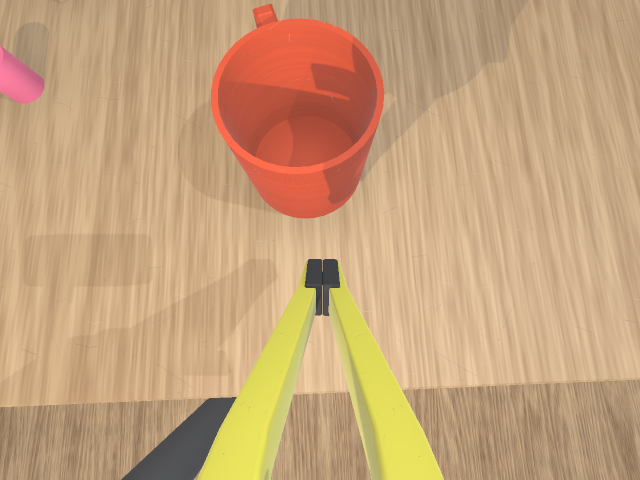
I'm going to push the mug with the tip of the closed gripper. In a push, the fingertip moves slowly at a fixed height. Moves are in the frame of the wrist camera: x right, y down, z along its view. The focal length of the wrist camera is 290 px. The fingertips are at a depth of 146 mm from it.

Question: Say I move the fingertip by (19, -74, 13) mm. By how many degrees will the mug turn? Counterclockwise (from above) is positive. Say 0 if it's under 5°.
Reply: 23

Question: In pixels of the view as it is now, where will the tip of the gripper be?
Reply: (357, 135)

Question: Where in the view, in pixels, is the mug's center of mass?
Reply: (300, 134)

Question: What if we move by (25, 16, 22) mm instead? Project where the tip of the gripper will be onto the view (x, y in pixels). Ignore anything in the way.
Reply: (365, 296)

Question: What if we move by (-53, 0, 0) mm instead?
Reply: (216, 273)
